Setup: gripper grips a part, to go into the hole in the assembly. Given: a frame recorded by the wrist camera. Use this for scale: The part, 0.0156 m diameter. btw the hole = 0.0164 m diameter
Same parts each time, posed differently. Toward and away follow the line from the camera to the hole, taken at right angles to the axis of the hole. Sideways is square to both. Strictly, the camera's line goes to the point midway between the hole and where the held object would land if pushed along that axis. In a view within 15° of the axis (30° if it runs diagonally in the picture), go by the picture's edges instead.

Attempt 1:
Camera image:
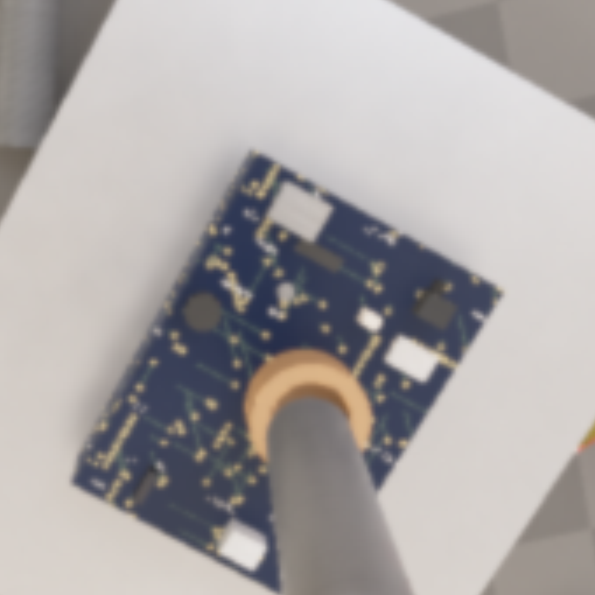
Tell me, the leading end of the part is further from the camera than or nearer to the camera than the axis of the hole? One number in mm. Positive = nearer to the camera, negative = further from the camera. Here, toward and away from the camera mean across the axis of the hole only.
+6
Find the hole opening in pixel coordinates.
(310, 423)

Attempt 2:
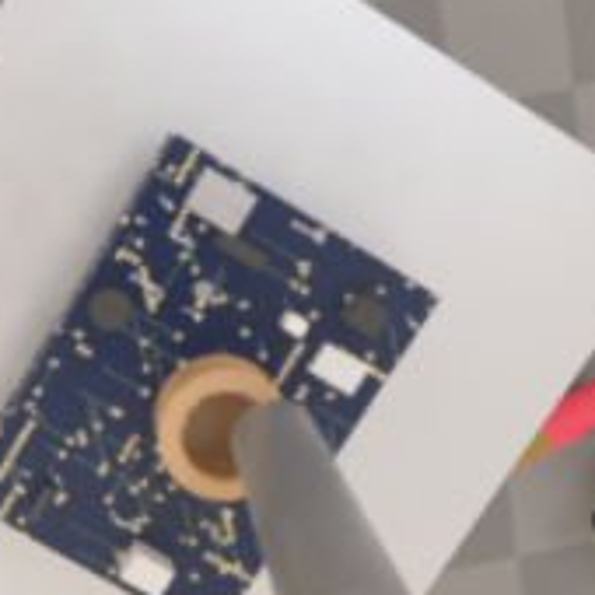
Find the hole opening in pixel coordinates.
(226, 436)

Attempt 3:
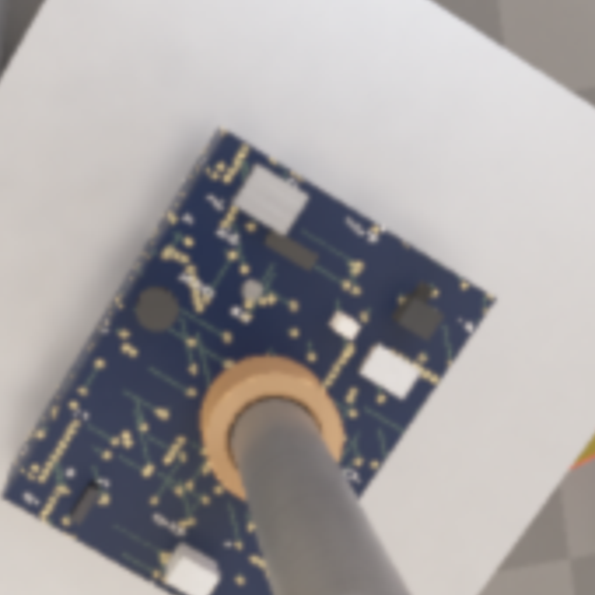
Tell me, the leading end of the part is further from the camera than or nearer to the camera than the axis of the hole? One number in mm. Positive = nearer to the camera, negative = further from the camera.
0
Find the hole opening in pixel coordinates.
(274, 440)

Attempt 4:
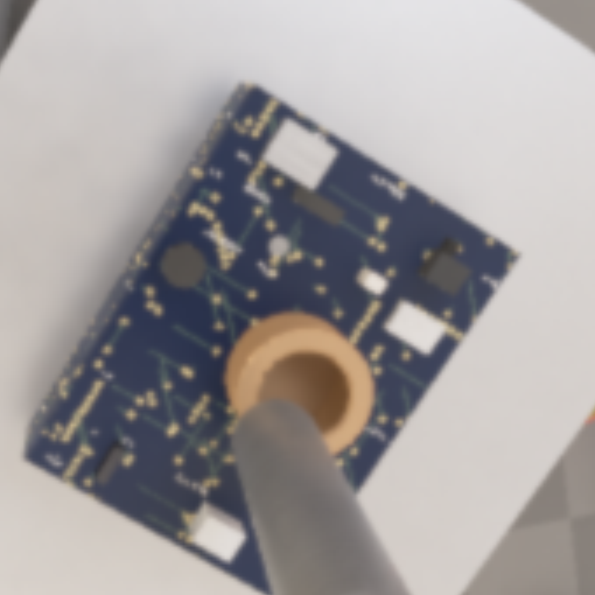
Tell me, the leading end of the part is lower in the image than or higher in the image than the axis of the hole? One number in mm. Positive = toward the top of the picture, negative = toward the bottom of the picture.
-8
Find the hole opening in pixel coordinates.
(305, 396)

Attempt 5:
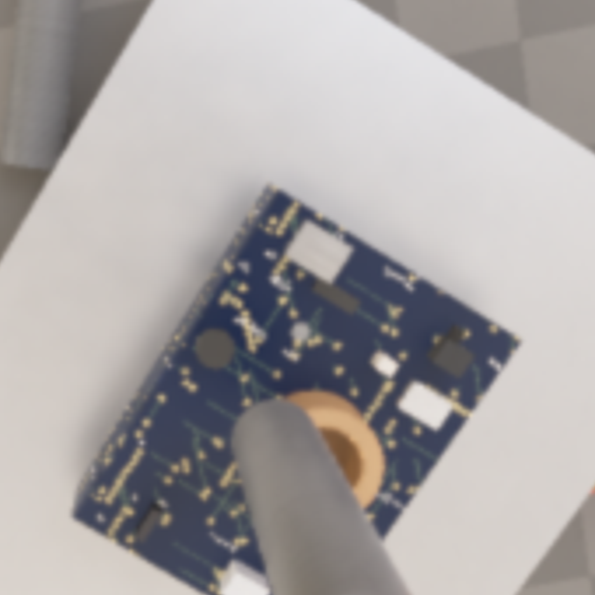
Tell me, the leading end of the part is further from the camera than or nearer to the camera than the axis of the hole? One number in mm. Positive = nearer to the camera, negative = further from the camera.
+16
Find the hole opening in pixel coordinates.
(321, 468)

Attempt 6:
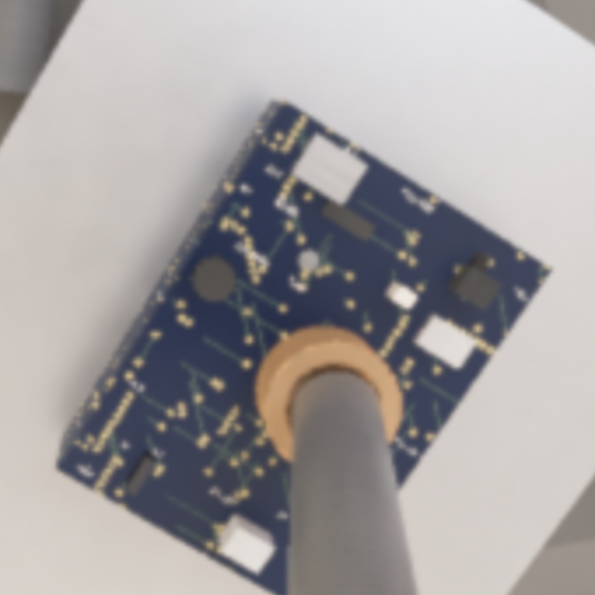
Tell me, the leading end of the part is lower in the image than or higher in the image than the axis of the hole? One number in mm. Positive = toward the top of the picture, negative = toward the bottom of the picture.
0
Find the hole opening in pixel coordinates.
(333, 409)

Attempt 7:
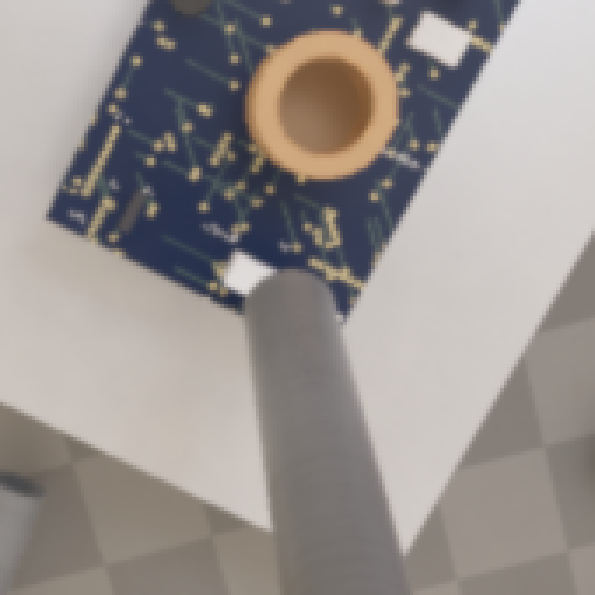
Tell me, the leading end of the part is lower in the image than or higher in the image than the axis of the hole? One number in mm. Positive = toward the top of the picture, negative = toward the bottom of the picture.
-34
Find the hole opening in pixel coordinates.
(326, 106)

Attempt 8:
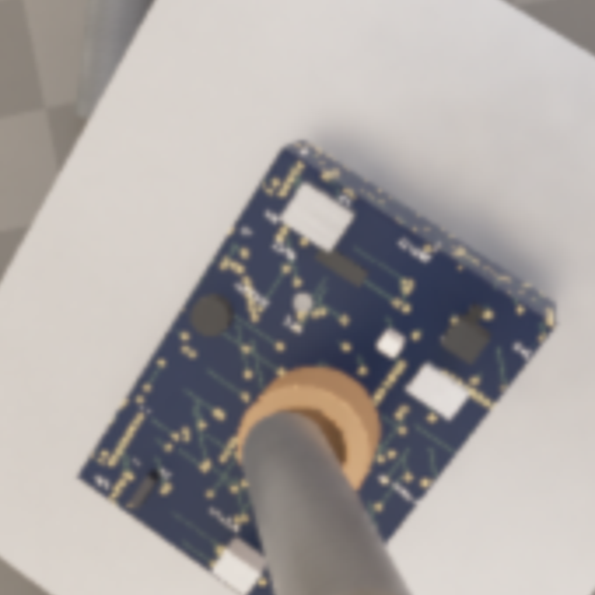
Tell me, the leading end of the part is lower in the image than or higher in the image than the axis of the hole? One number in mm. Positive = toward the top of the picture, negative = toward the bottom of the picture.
+2
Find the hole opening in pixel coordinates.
(302, 450)
